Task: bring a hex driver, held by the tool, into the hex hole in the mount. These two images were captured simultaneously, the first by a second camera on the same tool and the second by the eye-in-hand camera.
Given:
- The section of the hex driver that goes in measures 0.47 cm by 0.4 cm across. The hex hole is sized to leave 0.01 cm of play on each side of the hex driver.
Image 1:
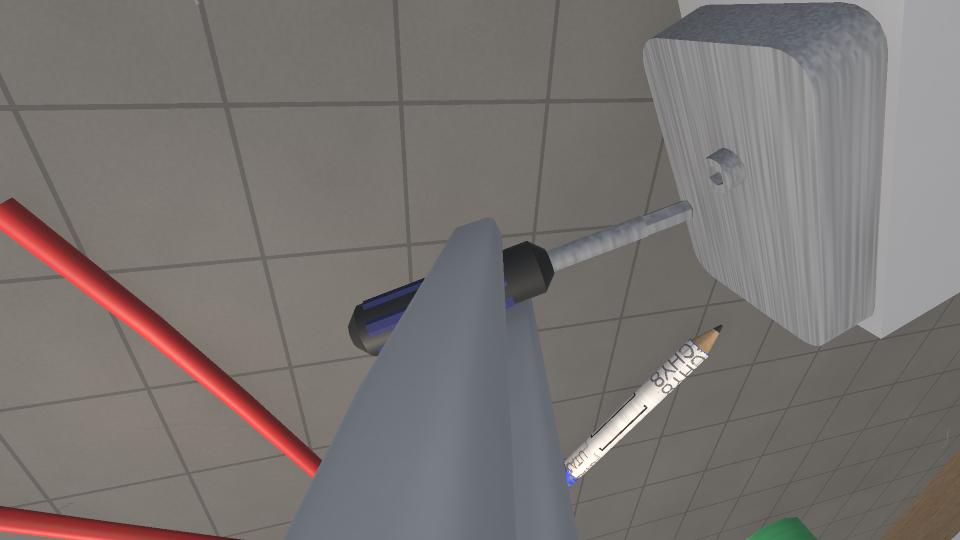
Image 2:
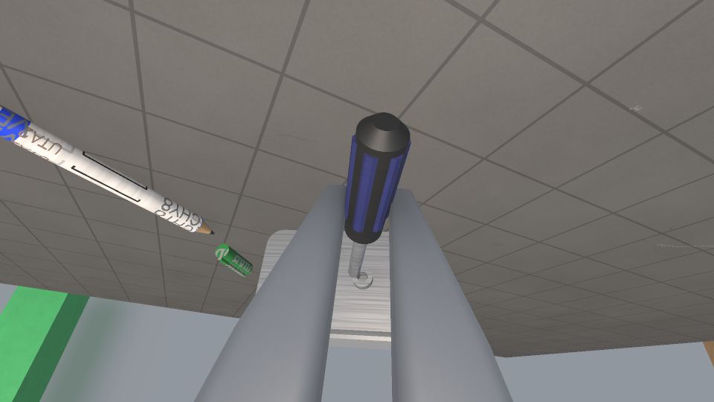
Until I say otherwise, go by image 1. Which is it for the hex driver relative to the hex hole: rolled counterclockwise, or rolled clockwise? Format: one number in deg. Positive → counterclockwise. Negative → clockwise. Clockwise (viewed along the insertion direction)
0

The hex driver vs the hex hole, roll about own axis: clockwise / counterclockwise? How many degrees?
0°

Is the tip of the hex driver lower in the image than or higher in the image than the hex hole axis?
Lower

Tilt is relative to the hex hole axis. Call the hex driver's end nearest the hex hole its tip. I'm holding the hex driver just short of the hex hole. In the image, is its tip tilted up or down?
Down

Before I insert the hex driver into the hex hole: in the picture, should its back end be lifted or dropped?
Dropped

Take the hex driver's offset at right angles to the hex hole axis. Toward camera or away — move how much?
0.8 mm toward the camera.

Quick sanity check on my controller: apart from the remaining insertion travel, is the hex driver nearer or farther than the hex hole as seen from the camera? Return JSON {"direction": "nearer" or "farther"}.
{"direction": "farther"}

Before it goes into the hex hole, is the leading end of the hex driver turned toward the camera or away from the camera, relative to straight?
away

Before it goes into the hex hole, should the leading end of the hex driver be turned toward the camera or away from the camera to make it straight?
toward
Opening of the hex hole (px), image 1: (714, 175)
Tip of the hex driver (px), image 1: (688, 209)
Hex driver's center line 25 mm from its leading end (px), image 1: (575, 251)
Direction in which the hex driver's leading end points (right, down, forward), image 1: [0.93, -0.35, -0.03]
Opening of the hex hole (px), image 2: (362, 276)
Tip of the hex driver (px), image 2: (353, 273)
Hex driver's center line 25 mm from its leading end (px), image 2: (360, 241)
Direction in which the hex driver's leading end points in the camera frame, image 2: [-0.10, 0.59, 0.80]
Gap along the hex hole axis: 8.0 mm
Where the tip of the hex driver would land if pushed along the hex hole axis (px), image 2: (355, 279)
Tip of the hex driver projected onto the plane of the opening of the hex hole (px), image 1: (721, 188)
